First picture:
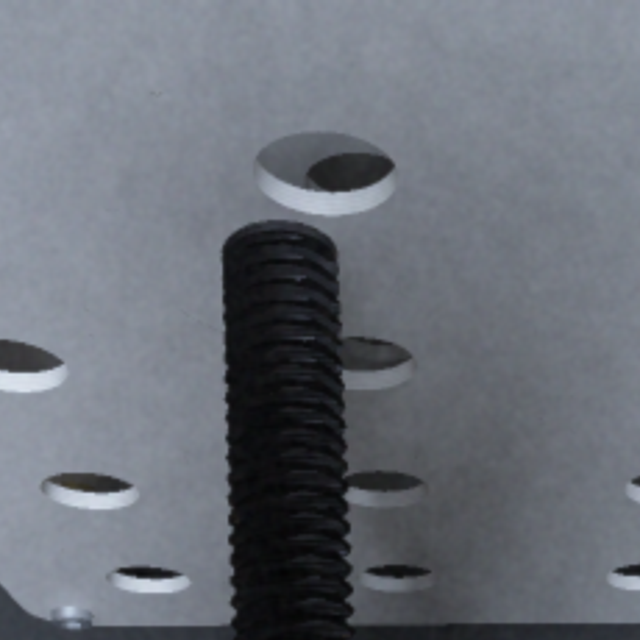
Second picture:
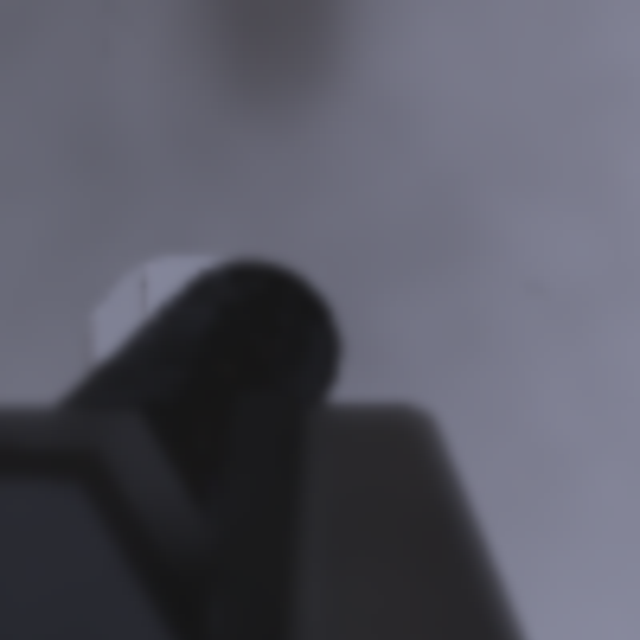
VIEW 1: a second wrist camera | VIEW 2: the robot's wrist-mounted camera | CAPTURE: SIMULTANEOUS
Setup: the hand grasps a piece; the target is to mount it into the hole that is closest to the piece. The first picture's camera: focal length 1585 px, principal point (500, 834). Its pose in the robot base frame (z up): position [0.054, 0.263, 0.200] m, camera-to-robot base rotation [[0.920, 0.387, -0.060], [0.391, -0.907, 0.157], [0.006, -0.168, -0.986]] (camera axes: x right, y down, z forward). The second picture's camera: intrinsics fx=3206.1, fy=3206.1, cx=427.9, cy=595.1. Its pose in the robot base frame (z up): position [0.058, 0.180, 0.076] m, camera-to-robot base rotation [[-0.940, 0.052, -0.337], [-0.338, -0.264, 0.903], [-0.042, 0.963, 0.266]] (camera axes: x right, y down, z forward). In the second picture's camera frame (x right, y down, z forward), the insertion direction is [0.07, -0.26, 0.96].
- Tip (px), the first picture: (279, 249)
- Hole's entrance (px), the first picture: (325, 175)
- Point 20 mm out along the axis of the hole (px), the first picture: (322, 460)
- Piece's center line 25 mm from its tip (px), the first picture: (292, 608)
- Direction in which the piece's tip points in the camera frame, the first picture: [-0.06, -0.98, 0.17]
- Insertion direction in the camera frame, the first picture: [-0.01, -0.99, 0.17]
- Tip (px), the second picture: (253, 347)
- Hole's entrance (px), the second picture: (192, 361)
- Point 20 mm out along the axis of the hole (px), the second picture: (121, 462)
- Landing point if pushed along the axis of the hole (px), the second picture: (265, 328)
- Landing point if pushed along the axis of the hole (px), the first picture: (280, 189)
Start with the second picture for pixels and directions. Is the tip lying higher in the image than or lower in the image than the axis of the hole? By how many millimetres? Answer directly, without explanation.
Higher, 1.5 mm
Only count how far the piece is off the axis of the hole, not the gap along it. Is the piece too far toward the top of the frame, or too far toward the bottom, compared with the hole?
Too far toward the top
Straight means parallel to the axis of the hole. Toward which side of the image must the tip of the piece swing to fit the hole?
Left
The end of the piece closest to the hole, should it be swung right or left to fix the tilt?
It should be swung left.
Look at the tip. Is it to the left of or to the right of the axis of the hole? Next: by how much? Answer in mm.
Right, 3.3 mm
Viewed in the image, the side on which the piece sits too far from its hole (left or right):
Right
